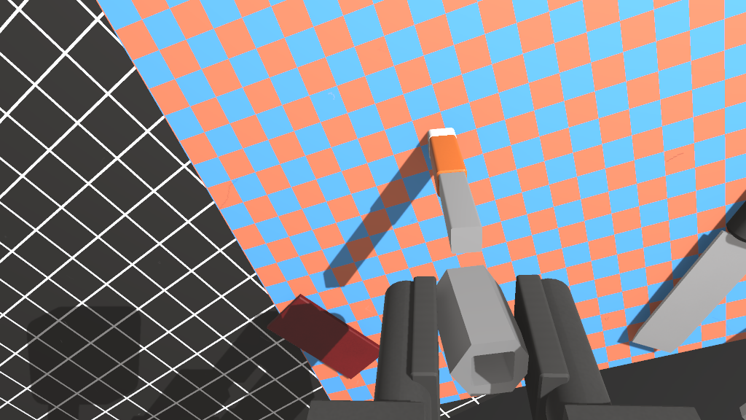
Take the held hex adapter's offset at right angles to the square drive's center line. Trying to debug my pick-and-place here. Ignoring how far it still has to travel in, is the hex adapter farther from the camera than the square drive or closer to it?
Farther
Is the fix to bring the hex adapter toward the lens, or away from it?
Toward the lens, 1.5 mm.
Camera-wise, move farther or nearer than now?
Nearer
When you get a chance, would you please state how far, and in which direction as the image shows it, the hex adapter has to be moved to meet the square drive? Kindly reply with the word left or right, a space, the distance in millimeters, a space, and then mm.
right 3.9 mm
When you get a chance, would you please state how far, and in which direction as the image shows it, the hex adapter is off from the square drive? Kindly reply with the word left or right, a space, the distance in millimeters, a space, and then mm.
left 3.9 mm
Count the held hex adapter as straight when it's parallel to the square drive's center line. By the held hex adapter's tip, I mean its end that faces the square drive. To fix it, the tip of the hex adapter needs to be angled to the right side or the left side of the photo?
It needs to be angled to the right side.
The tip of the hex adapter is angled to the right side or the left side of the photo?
It is angled to the left side.
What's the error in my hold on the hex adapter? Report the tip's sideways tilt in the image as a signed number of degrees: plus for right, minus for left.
-5°
